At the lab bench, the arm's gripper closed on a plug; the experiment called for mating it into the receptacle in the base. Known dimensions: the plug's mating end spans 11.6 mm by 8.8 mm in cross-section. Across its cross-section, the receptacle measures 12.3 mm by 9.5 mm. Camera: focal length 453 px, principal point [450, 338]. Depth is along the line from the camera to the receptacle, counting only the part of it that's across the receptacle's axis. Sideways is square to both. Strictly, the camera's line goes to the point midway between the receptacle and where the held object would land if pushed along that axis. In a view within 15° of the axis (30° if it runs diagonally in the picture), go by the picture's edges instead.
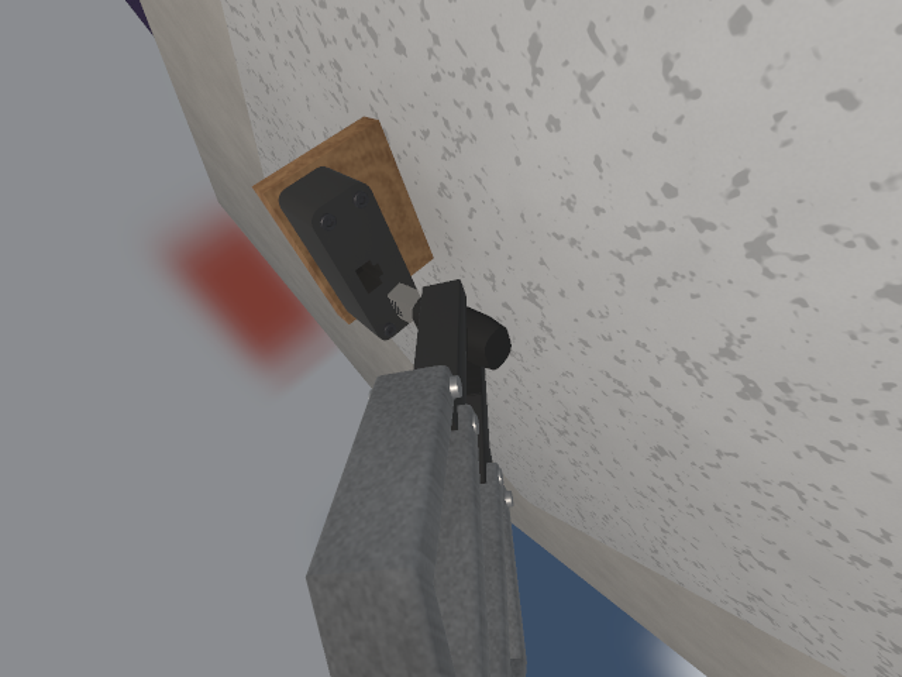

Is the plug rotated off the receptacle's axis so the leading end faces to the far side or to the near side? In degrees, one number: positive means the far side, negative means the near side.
-3
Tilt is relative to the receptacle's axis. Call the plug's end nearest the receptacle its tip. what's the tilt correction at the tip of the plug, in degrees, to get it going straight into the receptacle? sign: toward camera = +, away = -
-3°
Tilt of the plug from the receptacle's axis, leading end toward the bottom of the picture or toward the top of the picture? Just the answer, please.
Down
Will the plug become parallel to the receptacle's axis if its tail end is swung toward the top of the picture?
No
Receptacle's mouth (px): [369, 277]
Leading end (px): [399, 300]
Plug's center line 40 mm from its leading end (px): [483, 341]
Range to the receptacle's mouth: 18.1 cm
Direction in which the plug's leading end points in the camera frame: [-0.71, -0.36, 0.60]
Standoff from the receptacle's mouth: 22.1 mm
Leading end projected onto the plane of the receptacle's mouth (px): [367, 278]
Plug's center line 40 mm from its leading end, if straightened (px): [473, 351]
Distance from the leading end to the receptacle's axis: 0.8 mm
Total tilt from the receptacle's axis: 7°
